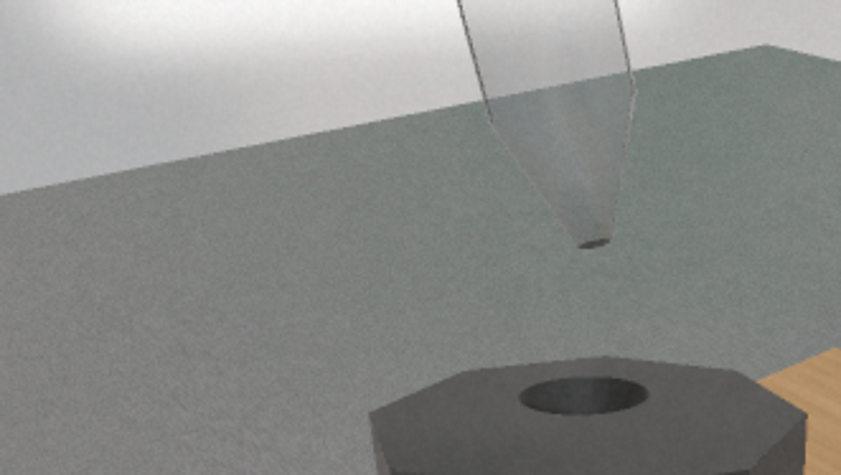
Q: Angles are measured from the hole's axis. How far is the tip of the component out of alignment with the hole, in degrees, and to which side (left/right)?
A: 11 degrees, right
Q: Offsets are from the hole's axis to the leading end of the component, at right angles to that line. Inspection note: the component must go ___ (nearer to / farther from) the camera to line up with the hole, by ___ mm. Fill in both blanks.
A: Farther from, 4.4 mm
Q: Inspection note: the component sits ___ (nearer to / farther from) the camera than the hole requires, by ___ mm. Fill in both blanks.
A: Nearer to, 4.4 mm
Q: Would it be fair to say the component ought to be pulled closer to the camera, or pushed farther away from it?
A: pushed
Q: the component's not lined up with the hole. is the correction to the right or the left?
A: to the left
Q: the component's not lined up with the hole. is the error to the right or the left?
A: to the right
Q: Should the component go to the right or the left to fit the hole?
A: It should go to the left.
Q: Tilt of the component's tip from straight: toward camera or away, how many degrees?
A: Away, 3°
